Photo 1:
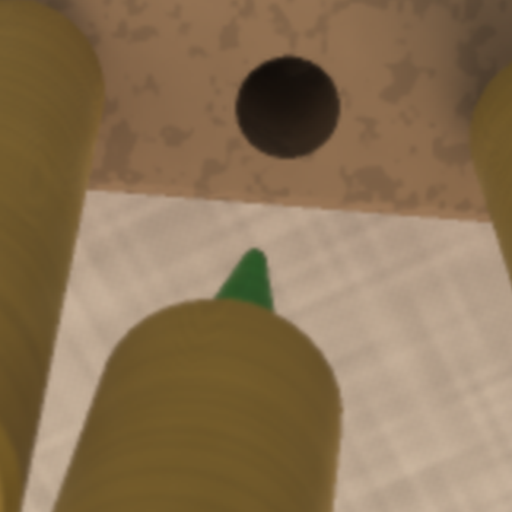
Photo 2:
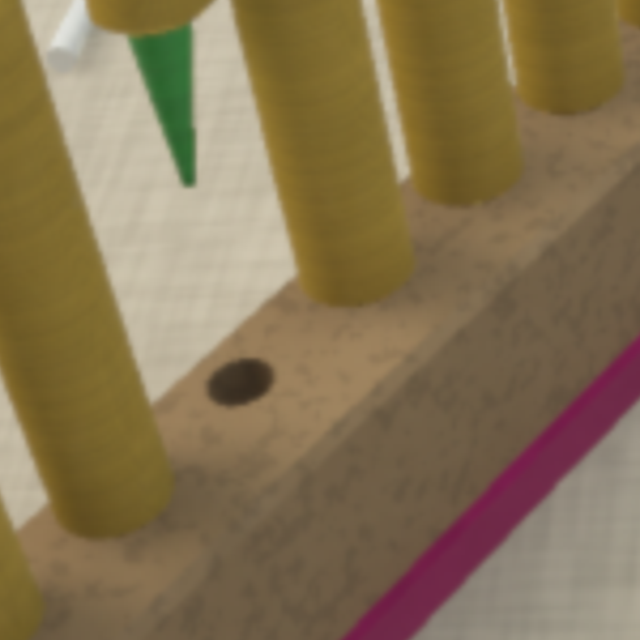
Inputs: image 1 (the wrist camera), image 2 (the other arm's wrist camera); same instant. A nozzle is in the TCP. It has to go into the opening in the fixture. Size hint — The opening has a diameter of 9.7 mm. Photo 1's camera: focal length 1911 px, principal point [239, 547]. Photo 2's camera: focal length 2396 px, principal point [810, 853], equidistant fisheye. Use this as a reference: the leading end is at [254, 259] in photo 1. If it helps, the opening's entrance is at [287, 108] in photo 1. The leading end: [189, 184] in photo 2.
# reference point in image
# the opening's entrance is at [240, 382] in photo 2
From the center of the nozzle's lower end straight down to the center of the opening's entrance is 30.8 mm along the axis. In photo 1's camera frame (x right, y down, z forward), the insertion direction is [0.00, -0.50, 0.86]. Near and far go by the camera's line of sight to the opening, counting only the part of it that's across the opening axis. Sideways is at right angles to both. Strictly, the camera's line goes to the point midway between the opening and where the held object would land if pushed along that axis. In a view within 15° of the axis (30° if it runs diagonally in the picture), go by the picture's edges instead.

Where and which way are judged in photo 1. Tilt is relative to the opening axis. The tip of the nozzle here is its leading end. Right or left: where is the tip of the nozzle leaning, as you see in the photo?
right
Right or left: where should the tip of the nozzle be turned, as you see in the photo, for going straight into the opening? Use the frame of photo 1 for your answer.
left
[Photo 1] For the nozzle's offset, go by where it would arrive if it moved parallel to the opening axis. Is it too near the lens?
No
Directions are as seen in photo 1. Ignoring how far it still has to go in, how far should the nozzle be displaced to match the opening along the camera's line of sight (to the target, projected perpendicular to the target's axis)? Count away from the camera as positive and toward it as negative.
-2.4 mm
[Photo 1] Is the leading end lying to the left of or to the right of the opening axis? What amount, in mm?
3.4 mm left
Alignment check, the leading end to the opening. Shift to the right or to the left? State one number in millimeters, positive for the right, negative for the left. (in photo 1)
3.4
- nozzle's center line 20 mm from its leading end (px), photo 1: [229, 367]
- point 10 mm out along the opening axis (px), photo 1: [290, 143]
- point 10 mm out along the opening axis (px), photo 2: [224, 326]
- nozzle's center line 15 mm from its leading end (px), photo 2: [169, 84]
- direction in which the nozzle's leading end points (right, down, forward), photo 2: [0.01, 0.66, 0.75]
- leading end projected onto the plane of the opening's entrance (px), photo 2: [240, 362]
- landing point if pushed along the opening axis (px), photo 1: [252, 135]
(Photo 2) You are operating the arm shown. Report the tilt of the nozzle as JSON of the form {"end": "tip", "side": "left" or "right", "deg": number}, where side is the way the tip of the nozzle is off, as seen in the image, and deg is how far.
{"end": "tip", "side": "left", "deg": 3.7}
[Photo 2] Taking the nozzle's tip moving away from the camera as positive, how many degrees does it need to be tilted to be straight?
3.9°
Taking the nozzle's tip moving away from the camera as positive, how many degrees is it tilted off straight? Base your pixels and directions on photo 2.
-3.9°
